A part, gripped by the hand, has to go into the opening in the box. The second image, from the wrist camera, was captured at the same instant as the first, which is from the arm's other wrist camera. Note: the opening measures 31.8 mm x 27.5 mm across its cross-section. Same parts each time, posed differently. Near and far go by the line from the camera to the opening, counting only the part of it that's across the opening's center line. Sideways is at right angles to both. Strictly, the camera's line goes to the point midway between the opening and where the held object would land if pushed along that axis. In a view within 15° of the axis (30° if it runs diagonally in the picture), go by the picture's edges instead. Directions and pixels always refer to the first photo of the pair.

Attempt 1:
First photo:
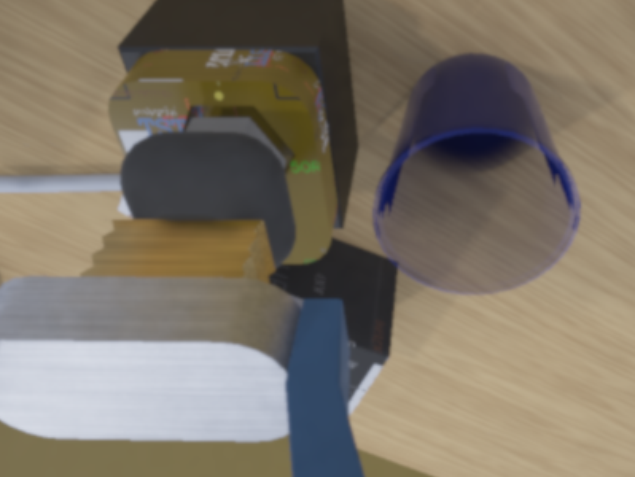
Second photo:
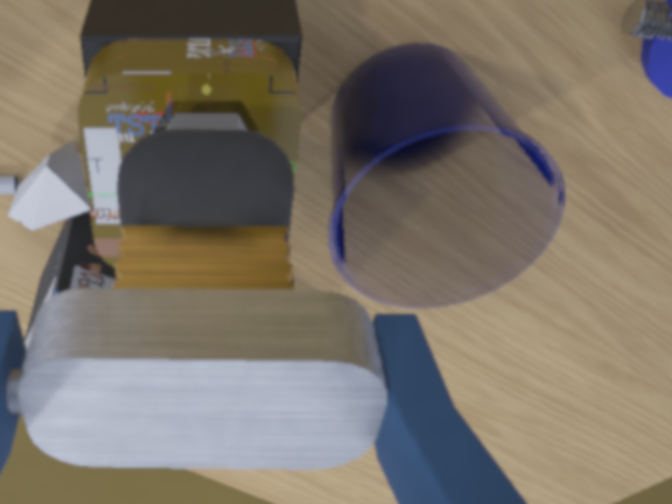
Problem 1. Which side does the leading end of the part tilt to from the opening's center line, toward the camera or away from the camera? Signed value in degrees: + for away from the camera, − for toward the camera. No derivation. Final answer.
0
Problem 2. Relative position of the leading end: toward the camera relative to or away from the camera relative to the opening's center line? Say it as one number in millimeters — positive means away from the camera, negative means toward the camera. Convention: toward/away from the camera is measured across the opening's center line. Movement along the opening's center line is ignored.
0.0
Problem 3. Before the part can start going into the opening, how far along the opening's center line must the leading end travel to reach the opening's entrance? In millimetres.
1.6 mm

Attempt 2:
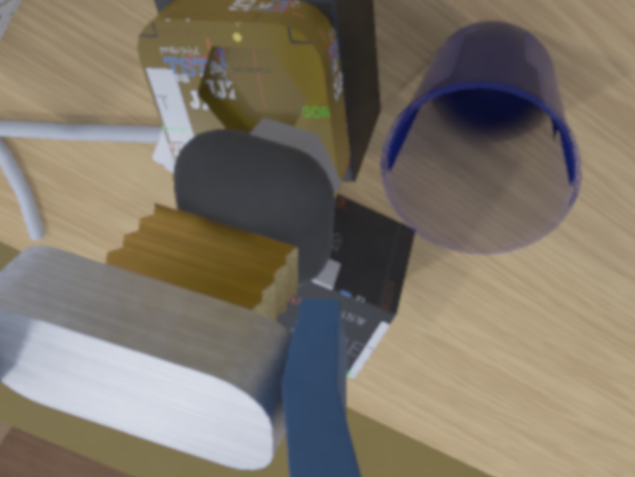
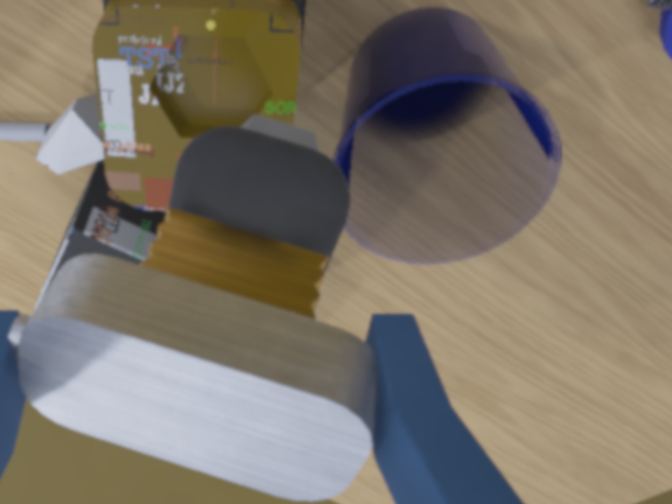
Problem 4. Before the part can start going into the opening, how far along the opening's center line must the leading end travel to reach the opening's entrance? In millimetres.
22.7 mm

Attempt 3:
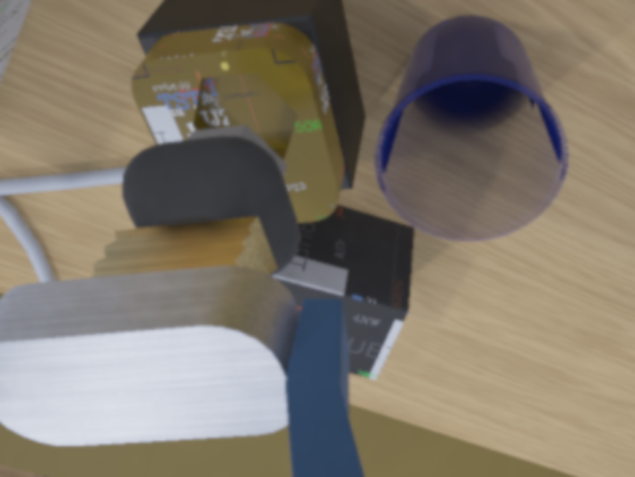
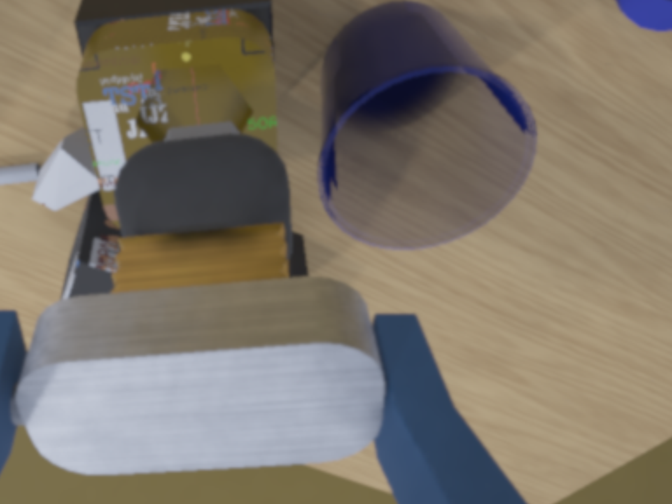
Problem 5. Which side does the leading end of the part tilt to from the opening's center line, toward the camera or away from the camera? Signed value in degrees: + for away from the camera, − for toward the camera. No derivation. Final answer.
2
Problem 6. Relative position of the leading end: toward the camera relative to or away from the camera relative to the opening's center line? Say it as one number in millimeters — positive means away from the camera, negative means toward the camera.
-2.4
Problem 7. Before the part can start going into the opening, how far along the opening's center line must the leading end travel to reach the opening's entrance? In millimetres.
25.3 mm

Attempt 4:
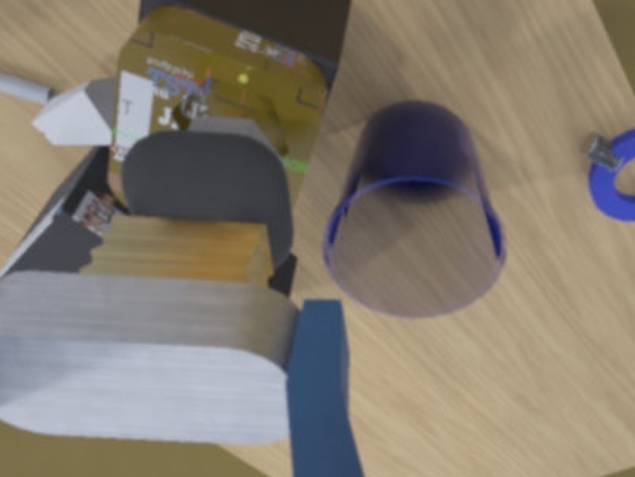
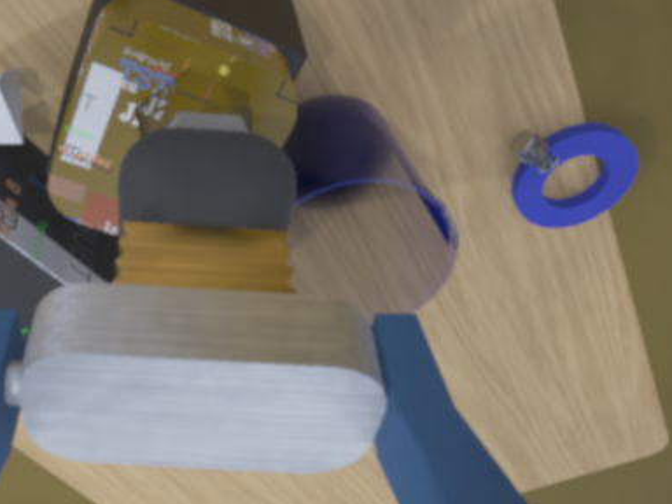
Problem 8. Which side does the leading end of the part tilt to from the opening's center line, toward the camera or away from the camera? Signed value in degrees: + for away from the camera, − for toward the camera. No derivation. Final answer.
-1
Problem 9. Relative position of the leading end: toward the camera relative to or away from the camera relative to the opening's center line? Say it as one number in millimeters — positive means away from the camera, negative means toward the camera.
0.2
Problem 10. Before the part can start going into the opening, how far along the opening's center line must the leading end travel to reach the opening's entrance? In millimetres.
10.3 mm

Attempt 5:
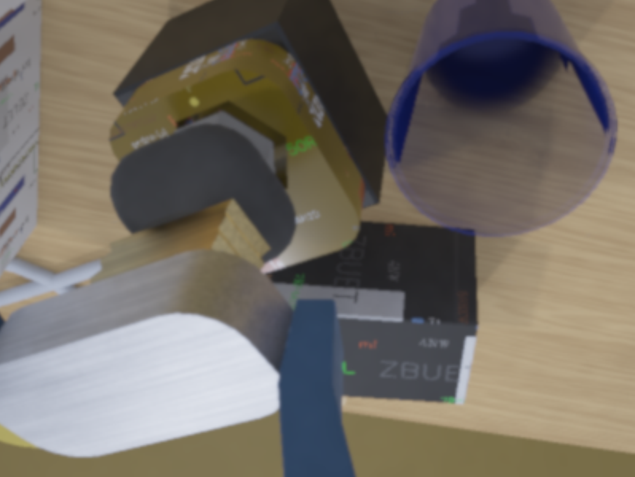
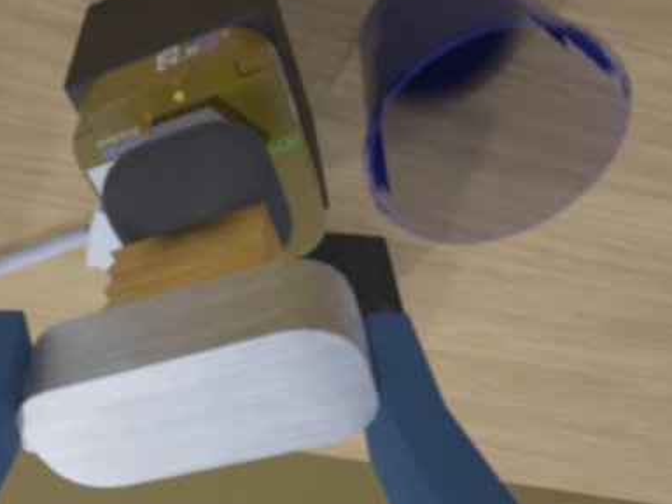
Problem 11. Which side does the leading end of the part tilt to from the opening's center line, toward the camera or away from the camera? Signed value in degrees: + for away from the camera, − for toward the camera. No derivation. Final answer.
0
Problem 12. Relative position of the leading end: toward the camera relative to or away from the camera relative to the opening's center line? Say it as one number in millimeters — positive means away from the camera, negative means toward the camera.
0.8
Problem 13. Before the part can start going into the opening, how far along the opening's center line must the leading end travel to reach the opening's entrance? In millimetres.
0.6 mm

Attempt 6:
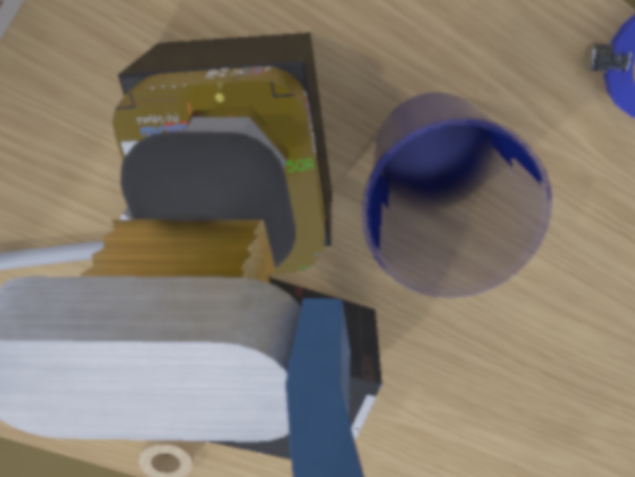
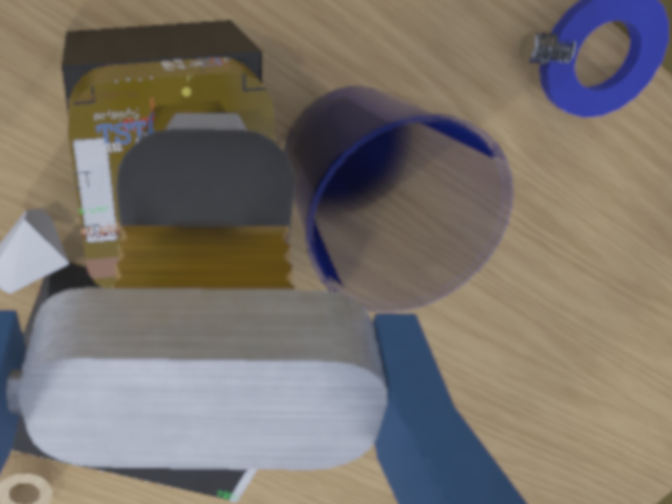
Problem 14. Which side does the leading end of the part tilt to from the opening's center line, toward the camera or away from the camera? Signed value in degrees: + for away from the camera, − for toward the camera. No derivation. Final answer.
-16
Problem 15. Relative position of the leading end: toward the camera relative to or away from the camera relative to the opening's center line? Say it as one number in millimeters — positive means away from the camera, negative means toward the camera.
-4.8
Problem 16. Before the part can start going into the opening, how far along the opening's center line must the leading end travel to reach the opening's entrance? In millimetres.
12.5 mm
